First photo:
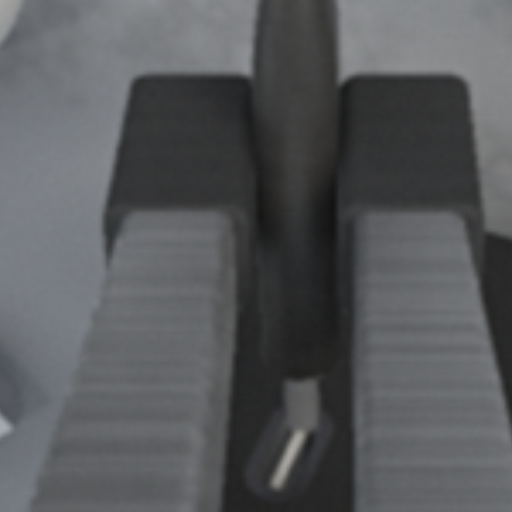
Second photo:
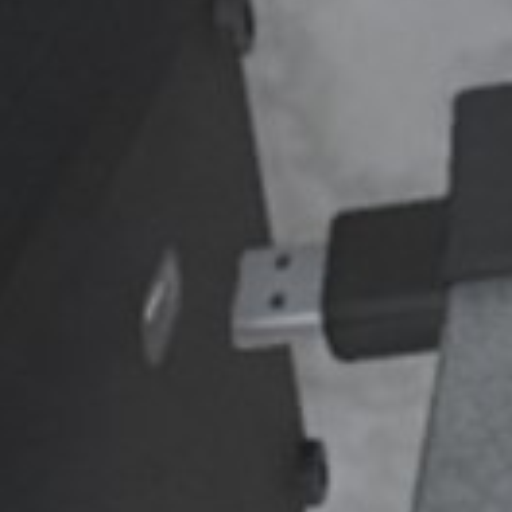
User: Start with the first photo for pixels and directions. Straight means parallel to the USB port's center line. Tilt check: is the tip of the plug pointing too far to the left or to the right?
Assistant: right

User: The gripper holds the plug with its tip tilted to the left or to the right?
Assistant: The tip is tilted to the right.

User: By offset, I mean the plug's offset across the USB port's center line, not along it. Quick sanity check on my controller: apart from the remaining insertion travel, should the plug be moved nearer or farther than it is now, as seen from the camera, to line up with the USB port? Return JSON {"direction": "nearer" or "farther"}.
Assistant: {"direction": "nearer"}

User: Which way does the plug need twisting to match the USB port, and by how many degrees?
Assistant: Clockwise, 18.0°

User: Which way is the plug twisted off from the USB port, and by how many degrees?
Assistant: Counterclockwise, 18.0°
